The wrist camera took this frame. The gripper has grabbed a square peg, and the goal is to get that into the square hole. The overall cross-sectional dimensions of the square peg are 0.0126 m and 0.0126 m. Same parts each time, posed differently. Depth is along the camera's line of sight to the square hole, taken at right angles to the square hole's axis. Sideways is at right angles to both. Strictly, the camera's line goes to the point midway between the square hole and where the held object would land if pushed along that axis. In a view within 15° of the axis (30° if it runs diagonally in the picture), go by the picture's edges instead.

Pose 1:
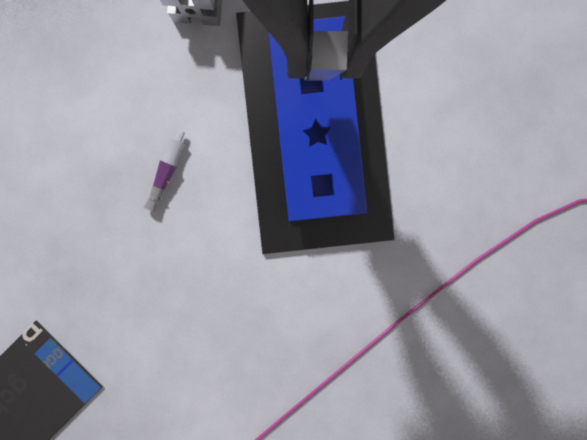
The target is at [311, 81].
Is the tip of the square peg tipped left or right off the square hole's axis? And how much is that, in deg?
Left, 3 degrees

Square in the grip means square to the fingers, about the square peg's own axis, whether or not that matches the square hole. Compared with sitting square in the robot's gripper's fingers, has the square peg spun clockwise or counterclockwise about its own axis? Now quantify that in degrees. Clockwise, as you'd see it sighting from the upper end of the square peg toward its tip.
0 degrees

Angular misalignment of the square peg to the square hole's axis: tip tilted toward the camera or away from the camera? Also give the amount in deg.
Away, 16 degrees

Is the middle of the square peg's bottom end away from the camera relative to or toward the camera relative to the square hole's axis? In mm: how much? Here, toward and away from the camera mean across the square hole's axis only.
Toward, 1.0 mm

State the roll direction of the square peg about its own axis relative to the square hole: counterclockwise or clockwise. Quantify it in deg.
Clockwise, 6 degrees

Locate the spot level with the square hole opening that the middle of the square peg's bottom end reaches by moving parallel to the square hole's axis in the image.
[314, 83]

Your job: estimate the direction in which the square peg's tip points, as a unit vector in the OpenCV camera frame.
[-0.01, -0.30, 0.96]

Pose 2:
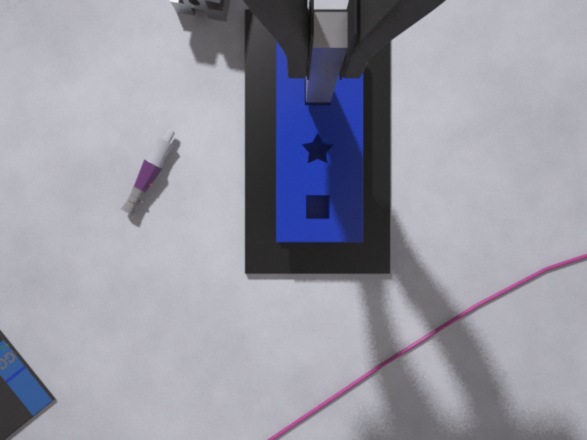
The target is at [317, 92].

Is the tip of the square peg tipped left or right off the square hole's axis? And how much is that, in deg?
0 degrees

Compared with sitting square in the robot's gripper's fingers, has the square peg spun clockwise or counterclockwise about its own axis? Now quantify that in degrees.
0 degrees

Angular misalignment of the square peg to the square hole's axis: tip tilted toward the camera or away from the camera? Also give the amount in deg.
0 degrees

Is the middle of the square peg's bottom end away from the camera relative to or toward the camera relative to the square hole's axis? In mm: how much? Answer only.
0.0 mm

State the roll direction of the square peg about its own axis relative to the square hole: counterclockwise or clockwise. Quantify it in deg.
0 degrees

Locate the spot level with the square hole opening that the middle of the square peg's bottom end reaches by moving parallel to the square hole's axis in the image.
[317, 92]

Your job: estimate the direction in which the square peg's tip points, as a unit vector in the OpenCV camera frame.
[0.00, 0.00, 1.00]

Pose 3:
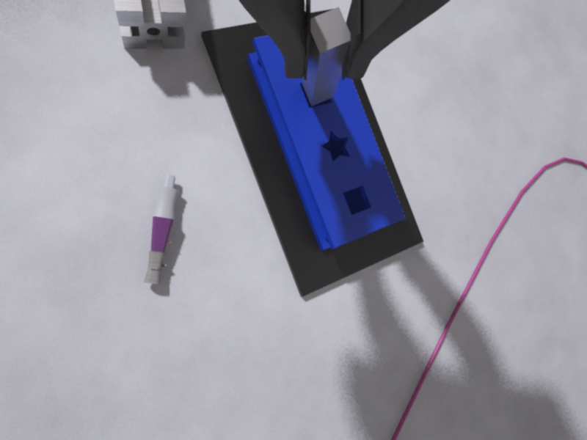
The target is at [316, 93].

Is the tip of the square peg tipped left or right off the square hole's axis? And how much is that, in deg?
Right, 9 degrees

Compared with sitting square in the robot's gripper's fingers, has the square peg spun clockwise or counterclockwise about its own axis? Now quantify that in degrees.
Counterclockwise, 23 degrees

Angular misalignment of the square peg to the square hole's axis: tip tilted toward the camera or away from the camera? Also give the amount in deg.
Away, 17 degrees

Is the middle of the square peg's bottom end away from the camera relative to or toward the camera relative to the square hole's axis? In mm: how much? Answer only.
Away, 0.1 mm

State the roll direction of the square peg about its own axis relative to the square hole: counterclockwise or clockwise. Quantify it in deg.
Counterclockwise, 2 degrees

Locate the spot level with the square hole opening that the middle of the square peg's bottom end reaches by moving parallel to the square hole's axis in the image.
[316, 92]

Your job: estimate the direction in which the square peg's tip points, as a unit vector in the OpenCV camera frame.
[0.00, 0.00, 1.00]

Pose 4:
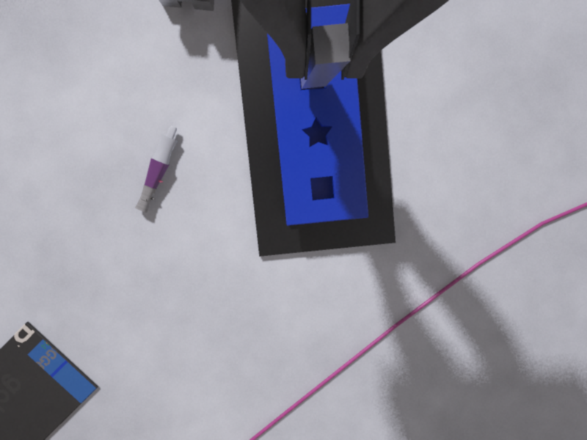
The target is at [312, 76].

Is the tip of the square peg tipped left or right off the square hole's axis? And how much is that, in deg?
Left, 4 degrees

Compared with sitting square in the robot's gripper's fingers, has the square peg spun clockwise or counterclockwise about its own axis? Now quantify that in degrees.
Counterclockwise, 6 degrees

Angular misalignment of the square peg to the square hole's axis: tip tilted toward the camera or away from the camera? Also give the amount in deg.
Away, 6 degrees

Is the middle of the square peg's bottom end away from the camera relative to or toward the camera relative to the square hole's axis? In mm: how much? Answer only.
Toward, 1.7 mm

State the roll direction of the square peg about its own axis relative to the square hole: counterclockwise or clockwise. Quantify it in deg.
0 degrees

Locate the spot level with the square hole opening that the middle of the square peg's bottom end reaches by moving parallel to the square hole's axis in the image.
[311, 79]

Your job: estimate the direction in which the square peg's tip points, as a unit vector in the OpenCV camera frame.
[-0.06, -0.20, 0.98]

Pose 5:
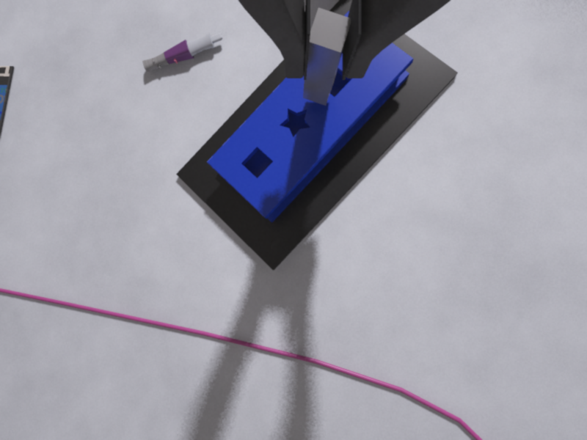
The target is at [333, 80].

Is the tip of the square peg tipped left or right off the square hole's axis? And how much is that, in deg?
Left, 8 degrees

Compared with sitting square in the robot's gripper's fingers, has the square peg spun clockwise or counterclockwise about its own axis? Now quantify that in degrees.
Clockwise, 19 degrees

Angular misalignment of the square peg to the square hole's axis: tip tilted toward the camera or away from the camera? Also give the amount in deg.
Away, 9 degrees

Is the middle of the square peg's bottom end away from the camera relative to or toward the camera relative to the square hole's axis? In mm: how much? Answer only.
Toward, 8.0 mm

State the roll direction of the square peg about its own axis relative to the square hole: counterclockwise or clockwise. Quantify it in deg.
Counterclockwise, 25 degrees

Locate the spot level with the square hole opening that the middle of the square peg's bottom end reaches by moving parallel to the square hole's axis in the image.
[319, 97]

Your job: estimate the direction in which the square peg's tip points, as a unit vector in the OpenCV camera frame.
[0.00, 0.00, 1.00]

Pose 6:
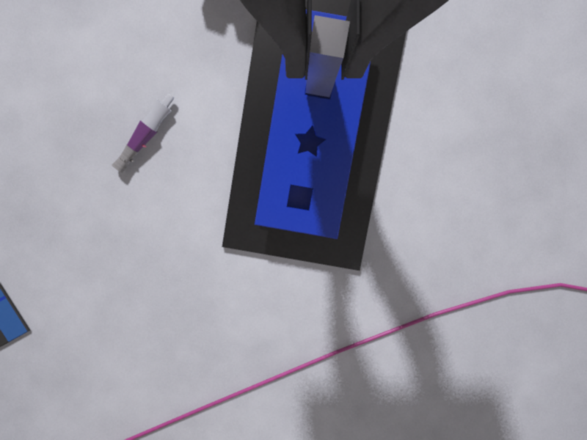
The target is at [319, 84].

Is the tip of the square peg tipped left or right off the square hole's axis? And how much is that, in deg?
0 degrees

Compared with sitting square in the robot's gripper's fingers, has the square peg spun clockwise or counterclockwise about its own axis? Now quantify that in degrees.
Clockwise, 10 degrees

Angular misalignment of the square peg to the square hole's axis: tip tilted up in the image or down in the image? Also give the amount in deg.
0 degrees

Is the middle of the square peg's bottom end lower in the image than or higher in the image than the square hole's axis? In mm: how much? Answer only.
Higher, 0.1 mm

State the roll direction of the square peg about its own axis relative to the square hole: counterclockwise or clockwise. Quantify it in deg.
0 degrees

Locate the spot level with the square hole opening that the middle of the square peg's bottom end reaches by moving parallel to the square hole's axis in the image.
[319, 83]

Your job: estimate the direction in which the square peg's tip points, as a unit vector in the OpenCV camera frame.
[0.02, -0.10, 0.99]

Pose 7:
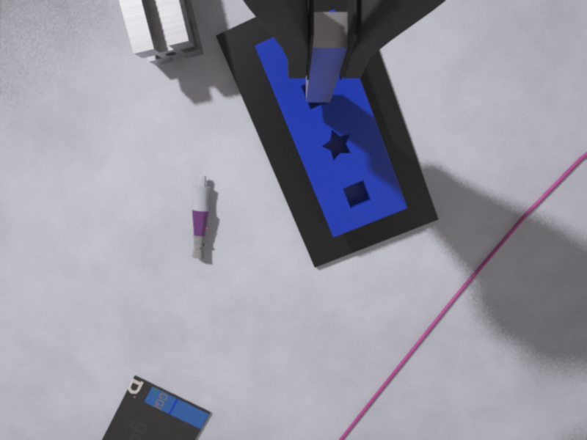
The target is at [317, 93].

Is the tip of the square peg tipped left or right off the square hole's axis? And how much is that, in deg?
Left, 2 degrees

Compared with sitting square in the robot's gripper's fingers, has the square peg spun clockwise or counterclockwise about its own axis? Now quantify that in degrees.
0 degrees

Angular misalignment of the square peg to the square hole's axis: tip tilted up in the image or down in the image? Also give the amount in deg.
Down, 11 degrees

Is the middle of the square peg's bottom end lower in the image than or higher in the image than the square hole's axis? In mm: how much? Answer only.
Lower, 0.1 mm

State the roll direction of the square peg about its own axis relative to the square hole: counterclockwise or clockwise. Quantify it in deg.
Clockwise, 23 degrees

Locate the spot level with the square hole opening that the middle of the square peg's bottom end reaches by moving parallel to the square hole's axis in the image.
[317, 93]

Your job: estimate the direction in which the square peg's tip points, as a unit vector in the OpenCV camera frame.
[0.00, 0.00, 1.00]

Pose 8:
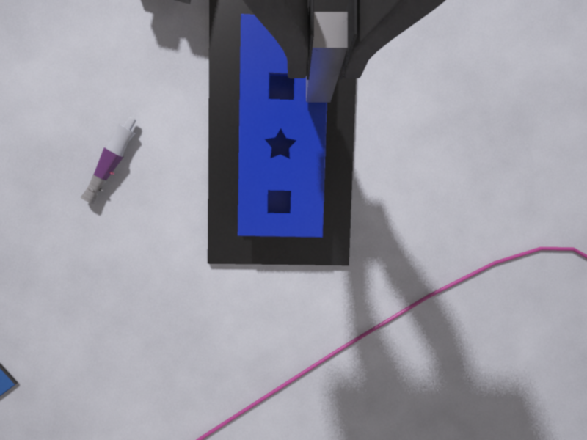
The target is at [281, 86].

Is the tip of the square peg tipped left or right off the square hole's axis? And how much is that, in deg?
Right, 4 degrees

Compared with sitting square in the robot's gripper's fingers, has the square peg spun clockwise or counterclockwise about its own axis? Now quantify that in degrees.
0 degrees

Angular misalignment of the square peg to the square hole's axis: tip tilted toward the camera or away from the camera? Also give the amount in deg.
Toward, 4 degrees

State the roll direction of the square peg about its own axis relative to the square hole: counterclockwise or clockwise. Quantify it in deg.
Counterclockwise, 1 degree

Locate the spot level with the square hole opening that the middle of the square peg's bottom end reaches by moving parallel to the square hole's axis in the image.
[317, 91]

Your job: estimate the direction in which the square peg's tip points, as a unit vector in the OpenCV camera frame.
[0.00, 0.00, 1.00]
